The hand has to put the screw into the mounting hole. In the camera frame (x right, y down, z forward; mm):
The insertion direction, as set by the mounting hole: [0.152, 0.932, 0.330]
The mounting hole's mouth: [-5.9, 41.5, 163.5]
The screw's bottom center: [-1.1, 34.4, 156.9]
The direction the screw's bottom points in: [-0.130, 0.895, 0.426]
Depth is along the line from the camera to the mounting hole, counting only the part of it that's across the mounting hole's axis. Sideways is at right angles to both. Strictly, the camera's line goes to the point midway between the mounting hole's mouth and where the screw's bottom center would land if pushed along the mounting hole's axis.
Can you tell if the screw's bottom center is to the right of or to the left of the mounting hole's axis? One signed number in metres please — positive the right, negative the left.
0.0055

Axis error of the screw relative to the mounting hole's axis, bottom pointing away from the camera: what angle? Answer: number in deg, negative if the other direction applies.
8

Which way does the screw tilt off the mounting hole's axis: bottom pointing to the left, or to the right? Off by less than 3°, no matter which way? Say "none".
Left

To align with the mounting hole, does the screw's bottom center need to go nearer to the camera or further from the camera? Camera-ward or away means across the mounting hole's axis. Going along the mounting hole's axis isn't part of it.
Further
